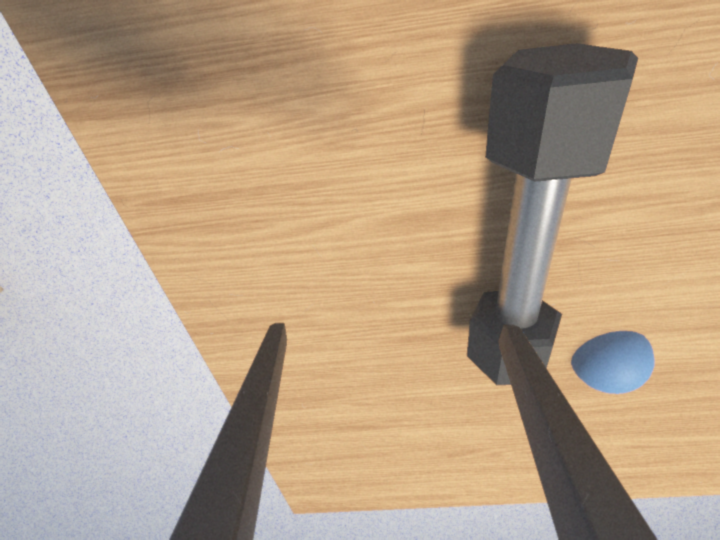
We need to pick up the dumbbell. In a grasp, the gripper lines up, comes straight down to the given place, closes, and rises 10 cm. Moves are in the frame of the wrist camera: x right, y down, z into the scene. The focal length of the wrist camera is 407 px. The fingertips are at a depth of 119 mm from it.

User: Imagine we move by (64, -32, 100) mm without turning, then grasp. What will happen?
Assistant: It's held firmly, and lifts cleanly.
